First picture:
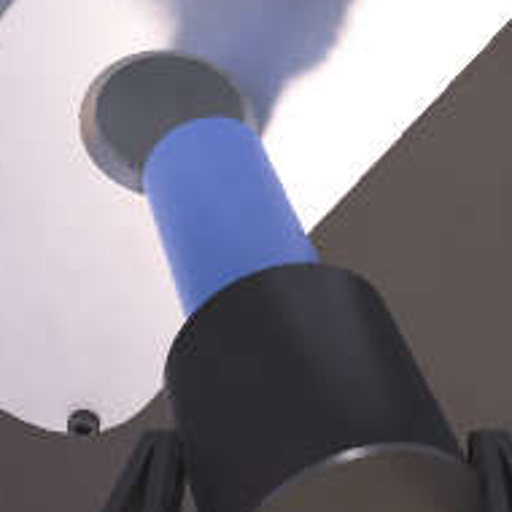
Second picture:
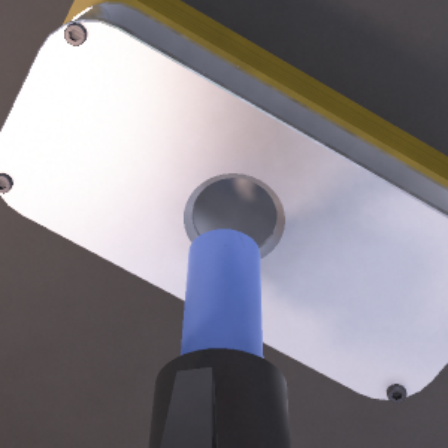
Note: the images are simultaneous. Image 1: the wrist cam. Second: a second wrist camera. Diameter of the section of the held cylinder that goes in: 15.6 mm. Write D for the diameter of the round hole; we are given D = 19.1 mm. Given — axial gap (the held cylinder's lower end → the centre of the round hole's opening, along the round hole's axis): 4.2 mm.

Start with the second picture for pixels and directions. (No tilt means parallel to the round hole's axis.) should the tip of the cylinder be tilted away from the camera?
yes
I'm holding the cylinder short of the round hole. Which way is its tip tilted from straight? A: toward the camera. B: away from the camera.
A
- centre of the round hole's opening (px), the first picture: x=168, y=126
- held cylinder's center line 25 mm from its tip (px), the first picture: x=253, y=291
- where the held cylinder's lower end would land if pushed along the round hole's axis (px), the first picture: x=204, y=143
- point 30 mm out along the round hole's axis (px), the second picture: x=226, y=291
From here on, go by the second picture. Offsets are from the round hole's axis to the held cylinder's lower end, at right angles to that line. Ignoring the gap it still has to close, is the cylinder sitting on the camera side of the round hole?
No
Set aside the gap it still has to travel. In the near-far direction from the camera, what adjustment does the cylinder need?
Move it nearer the camera.
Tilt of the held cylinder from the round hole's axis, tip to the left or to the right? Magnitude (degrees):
4° left
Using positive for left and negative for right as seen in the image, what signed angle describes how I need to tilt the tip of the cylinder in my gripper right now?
-4°
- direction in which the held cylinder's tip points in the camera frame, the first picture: [-0.30, -0.41, 0.86]
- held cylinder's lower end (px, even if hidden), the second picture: x=224, y=248
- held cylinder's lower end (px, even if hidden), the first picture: x=202, y=162
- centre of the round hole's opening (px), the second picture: x=234, y=220
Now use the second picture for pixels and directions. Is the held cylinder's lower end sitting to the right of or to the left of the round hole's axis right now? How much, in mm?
1.4 mm left
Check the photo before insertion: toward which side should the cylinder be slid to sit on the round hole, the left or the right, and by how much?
The right, 1.4 mm
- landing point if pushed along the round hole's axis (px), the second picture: x=225, y=239
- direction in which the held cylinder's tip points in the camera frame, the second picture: [0.03, -0.63, 0.78]
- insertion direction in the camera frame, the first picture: [0.00, -0.43, 0.90]
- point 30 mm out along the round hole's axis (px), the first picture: x=137, y=286
